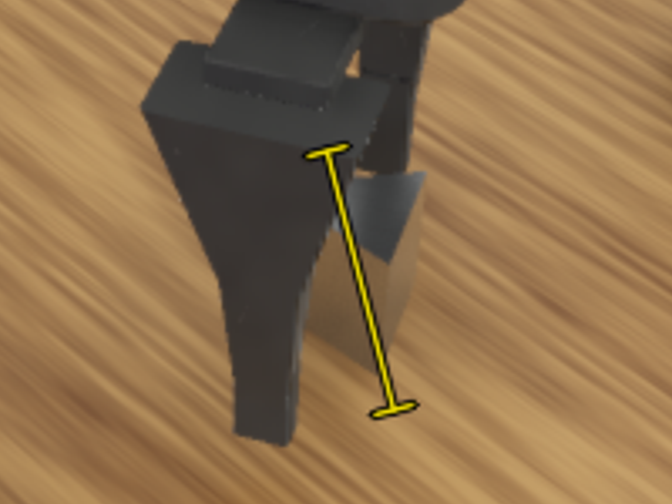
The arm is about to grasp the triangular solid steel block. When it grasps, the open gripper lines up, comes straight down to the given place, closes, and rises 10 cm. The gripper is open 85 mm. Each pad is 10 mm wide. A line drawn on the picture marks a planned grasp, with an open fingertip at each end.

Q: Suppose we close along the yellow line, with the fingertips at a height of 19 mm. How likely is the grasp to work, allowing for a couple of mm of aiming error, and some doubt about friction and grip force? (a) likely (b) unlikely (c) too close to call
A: a
